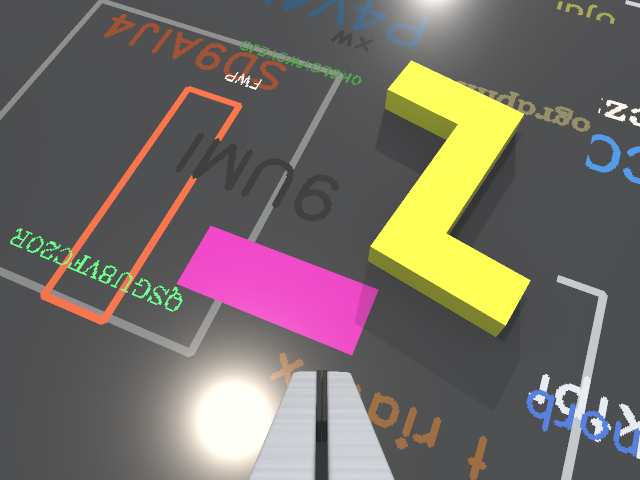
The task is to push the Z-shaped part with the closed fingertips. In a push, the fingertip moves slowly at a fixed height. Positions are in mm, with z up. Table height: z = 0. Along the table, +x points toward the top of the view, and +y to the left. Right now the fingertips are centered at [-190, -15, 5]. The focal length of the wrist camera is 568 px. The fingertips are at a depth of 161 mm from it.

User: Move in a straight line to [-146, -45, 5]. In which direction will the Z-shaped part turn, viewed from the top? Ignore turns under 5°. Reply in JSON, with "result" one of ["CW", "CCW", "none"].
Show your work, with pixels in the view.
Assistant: The push goes from [321, 379] to [413, 241].
In the view, it goes mostly up.
The center of mass is at [449, 184].
The push's line passes through the center of mass.
Pushing up, through the center of mass, slides it with almost no turn.
Answer: {"result": "none"}

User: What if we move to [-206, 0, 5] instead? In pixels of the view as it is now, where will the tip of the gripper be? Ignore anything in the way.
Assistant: [266, 439]
